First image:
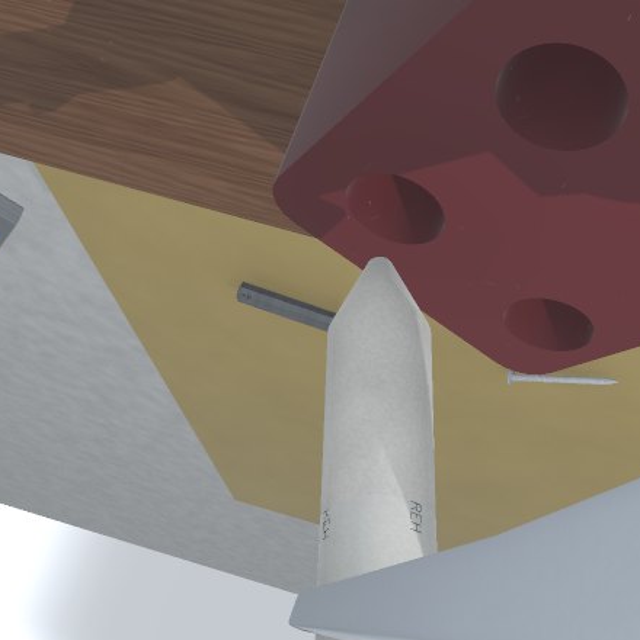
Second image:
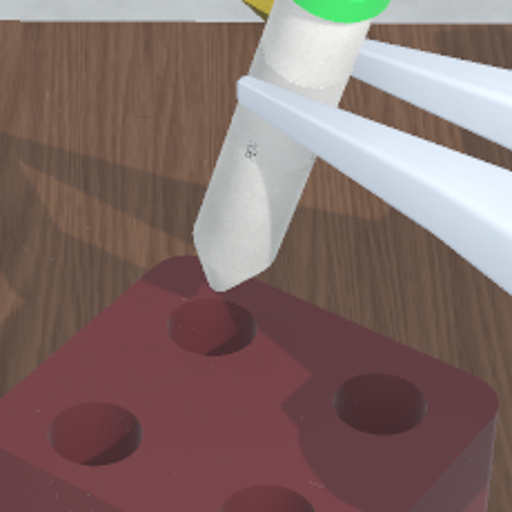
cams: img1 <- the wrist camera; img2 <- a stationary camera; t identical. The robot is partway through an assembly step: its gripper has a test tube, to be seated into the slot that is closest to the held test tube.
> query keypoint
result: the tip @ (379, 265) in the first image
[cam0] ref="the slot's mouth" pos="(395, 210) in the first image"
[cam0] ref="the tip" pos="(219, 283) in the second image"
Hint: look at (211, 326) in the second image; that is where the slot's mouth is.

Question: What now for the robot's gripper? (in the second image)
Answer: Swing the test tube's rear end 11° left and 17° away from the camera, pivoting on its tip. Move the test tube 1.5 mm left and 1.2 mm away from the camera. Then guide it straight in.
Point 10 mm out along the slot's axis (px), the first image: (381, 247)
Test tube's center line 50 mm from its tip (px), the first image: (378, 458)
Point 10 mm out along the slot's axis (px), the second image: (212, 297)
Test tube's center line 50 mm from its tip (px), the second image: (262, 169)
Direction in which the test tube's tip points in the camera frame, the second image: [-0.17, 0.60, 0.78]
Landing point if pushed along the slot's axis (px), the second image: (217, 329)
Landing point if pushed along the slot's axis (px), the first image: (400, 207)
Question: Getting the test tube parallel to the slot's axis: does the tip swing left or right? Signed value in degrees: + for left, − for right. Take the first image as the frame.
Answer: -14
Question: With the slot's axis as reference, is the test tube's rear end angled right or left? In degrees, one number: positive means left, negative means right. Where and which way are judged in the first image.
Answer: -14
